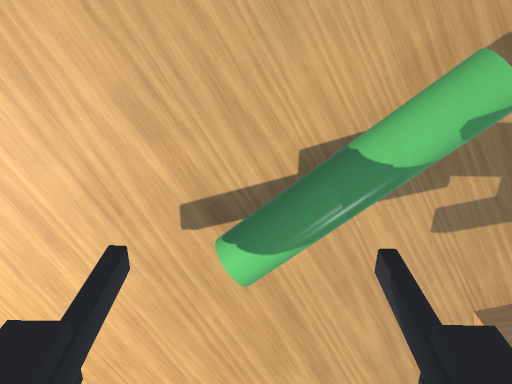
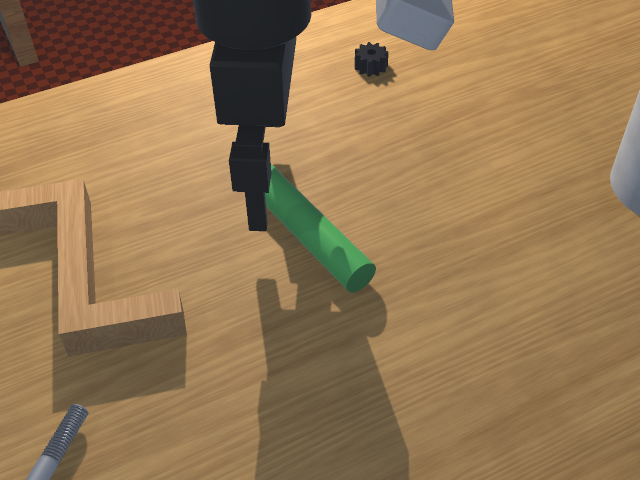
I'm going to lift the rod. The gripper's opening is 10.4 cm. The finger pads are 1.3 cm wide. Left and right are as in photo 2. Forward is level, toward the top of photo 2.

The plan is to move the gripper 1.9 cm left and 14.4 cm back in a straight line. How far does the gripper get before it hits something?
About 4.0 cm
